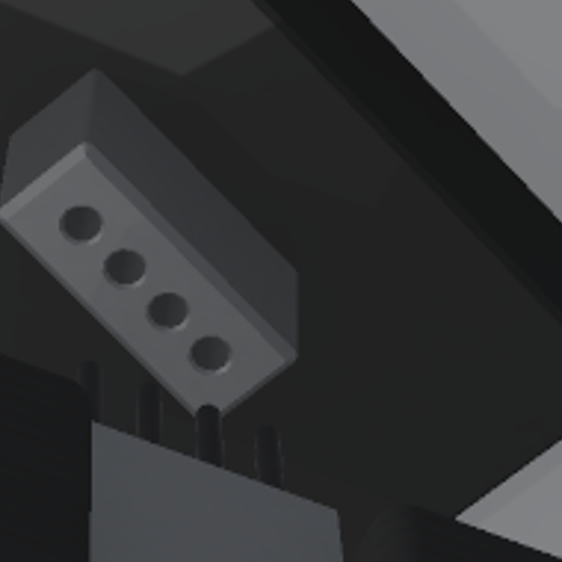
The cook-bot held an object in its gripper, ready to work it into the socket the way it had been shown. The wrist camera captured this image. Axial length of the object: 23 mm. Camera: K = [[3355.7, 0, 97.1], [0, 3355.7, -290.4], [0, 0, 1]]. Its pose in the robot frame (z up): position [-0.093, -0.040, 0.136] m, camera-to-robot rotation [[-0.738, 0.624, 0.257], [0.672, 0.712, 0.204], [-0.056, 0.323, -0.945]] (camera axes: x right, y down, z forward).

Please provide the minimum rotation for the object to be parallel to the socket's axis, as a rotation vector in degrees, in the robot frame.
[4, 1, 0]

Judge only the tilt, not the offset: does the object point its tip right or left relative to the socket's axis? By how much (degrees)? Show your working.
Tip at [178, 404]
10 mm back along its center line: [184, 553]
If it were straight, that would be at [169, 546]
The difference has a component of 15.8 px right
At about 27.4 px/mm, that's 15.8 / 27.4 = 0.6 mm
Its rear end leans asin(0.6 / 10) = 3° that way, so its tip points left
Answer: Left, 3°

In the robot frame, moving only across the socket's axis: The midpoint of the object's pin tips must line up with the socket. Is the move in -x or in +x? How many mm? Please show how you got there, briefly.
Move right ≈ -1.6 mm, along [-0.70, 0.72, 0.00]
Move away from the camera ≈ -3.7 mm, along [0.72, 0.70, 0.00]
x: -1.6 × -0.7 + -3.7 × 0.72 = -1.5 mm
Answer: -x, 1.5 mm

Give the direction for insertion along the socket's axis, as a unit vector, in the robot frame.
[0.00, 0.00, -1.00]

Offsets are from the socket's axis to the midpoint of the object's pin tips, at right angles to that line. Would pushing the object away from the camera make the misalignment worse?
Yes

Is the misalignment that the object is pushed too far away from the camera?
Yes

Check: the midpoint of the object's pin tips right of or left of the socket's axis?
Right

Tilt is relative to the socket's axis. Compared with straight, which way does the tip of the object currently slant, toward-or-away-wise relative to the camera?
Toward the camera

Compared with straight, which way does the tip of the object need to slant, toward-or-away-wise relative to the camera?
Away from the camera

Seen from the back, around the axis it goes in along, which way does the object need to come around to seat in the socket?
Clockwise

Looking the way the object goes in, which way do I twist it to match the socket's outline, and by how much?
Clockwise, 25°

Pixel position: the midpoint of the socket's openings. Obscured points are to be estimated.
[146, 291]

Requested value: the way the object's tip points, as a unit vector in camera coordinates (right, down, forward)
[0.00, -0.35, 0.94]

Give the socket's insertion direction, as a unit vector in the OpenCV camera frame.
[0.06, -0.32, 0.94]

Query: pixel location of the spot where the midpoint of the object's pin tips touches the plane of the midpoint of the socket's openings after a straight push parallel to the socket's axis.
[180, 376]
